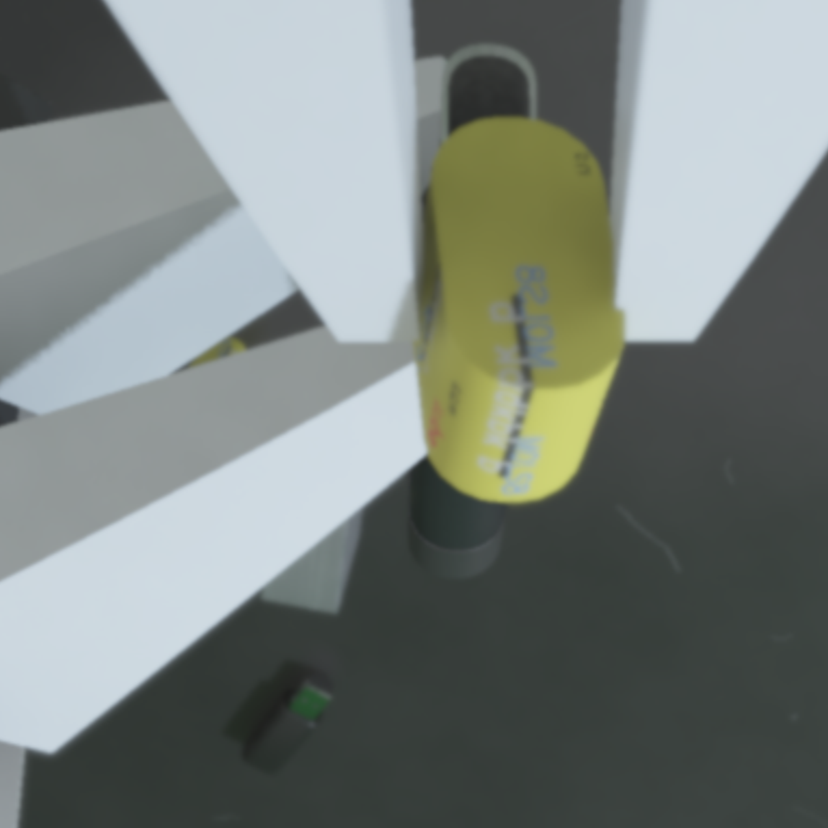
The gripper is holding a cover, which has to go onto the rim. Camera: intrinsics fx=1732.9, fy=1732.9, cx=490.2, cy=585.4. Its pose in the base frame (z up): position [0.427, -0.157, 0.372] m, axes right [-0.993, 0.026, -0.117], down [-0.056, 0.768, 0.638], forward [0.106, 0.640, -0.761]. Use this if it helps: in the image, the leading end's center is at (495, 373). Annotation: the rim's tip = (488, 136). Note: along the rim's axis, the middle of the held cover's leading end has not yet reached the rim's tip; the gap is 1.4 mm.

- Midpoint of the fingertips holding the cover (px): (515, 300)
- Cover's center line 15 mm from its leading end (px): (523, 264)
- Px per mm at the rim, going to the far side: 9.6
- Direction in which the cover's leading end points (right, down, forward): [-0.14, 0.43, 0.89]
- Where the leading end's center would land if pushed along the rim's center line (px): (494, 380)
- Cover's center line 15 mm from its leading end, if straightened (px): (507, 279)
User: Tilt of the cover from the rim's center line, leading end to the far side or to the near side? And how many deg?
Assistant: Near side, 6 deg
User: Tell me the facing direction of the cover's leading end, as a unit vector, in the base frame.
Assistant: [0.21, 0.90, -0.39]
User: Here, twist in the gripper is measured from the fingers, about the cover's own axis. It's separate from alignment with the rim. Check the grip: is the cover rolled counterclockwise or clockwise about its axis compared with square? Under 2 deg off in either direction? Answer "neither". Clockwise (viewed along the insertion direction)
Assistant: Counterclockwise
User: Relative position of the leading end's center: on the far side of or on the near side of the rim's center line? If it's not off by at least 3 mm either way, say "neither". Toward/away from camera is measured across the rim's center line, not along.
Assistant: Near side
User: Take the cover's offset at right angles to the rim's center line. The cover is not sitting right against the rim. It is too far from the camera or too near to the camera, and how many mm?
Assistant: Too near to the camera, by 23.8 mm.
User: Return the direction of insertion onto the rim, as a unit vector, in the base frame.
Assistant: [0.14, 0.86, -0.49]
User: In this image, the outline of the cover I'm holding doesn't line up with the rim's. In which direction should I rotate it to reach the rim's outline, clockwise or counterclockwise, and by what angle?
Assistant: Clockwise, 6°.
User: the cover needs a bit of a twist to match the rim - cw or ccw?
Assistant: cw
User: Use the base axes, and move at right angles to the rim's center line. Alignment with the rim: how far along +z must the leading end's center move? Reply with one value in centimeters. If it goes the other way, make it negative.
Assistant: -2.06
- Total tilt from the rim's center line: 7 deg
